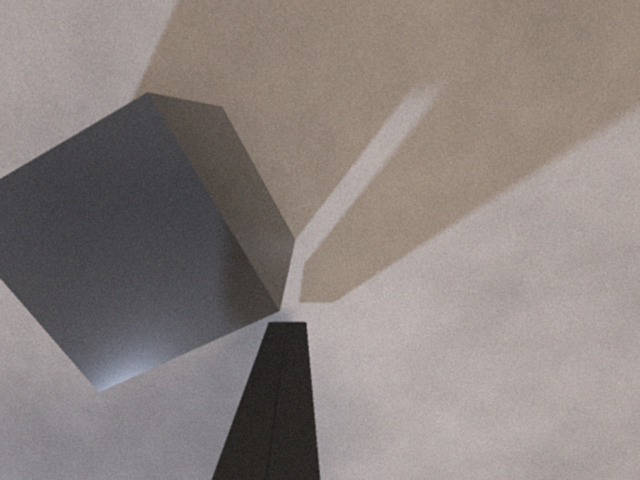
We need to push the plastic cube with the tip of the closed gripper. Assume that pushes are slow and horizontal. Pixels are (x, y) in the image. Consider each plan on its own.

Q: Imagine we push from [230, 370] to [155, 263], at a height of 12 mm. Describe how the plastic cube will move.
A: It slides, and turns clockwise by about 30° (seen from above).

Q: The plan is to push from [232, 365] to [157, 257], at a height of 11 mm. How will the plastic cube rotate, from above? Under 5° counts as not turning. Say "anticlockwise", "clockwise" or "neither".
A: clockwise

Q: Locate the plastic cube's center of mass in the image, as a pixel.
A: [168, 230]
